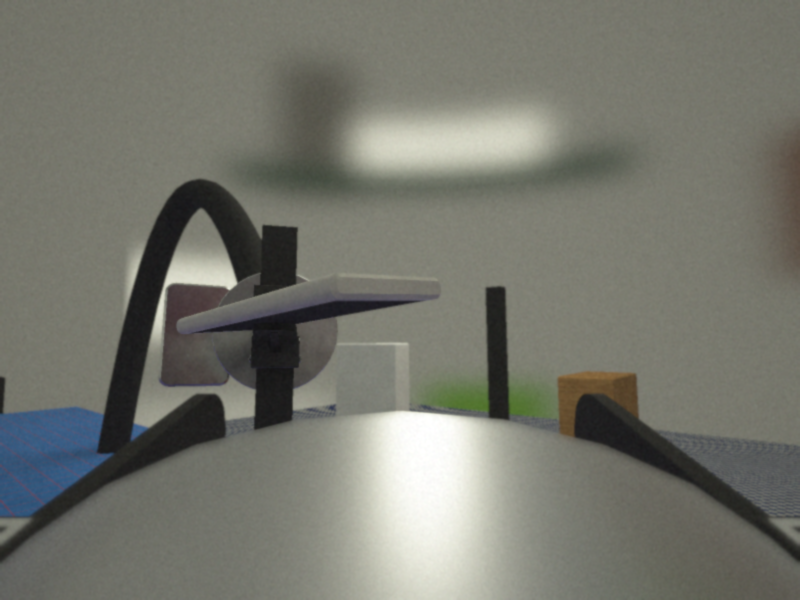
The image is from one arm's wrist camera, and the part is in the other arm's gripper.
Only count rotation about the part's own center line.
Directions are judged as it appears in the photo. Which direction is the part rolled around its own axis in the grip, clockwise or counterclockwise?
Counterclockwise

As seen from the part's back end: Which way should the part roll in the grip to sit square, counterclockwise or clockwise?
Counterclockwise

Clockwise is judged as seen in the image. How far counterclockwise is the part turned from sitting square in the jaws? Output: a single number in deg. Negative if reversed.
6.6

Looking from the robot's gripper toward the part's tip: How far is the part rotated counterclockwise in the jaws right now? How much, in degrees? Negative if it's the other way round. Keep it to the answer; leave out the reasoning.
-6.6
